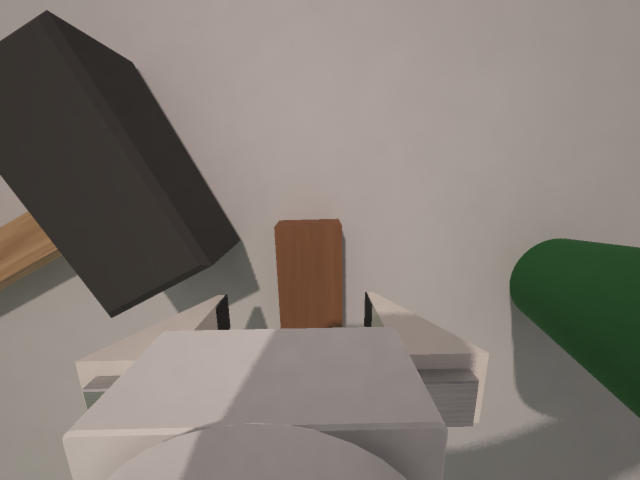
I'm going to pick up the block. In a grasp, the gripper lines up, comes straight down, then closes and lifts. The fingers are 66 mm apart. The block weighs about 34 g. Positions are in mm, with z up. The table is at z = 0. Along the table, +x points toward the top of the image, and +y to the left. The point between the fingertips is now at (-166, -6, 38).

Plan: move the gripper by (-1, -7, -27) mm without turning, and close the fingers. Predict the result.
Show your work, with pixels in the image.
Open fingertips: (255, 289) and (368, 287)
Their height above the table: 11 mm
Way in: clear.
The fingers overlap it by 11 mm from their tips.
Width at the pads: 34 mm
Once gripped, the pads press on it head-on.
Weight: about 34 g
Center of mass: (310, 285), 2 mm horizontally from the middle of where it's gripped
The pads can hold that.
Answer: It's held firmly, and lifts cleanly.
